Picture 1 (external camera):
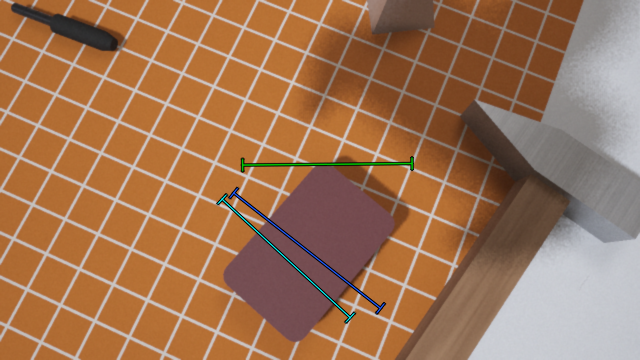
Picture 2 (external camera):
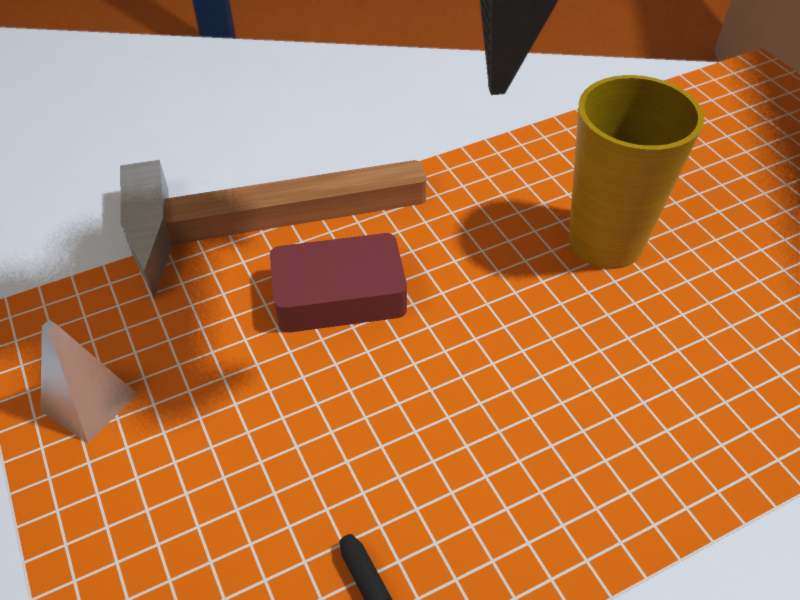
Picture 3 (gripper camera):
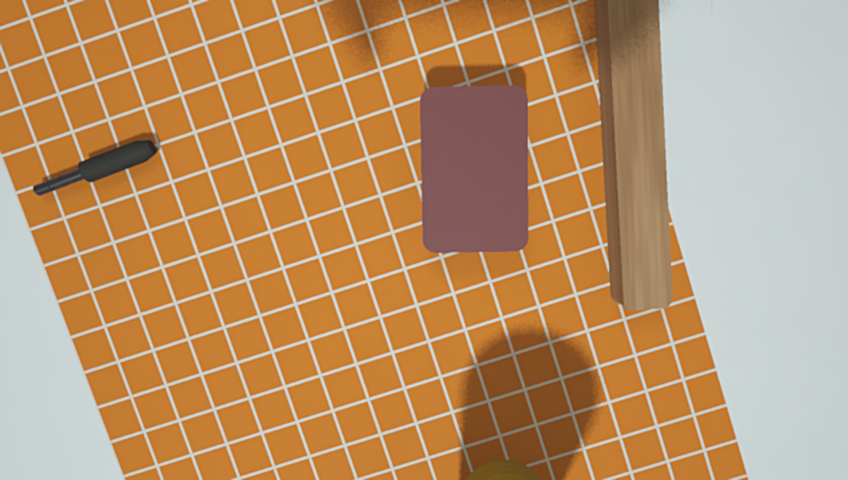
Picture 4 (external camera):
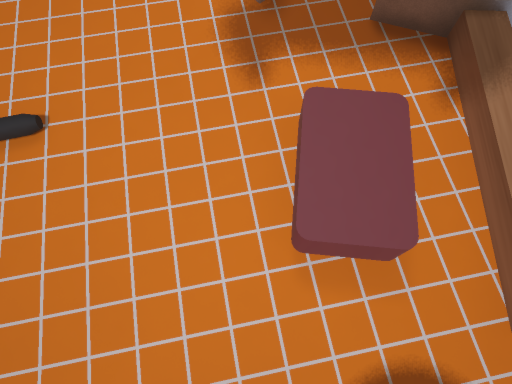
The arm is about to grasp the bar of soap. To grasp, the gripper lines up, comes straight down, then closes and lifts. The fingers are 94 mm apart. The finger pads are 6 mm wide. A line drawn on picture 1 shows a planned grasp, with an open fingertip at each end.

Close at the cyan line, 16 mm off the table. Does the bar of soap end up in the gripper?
Yes
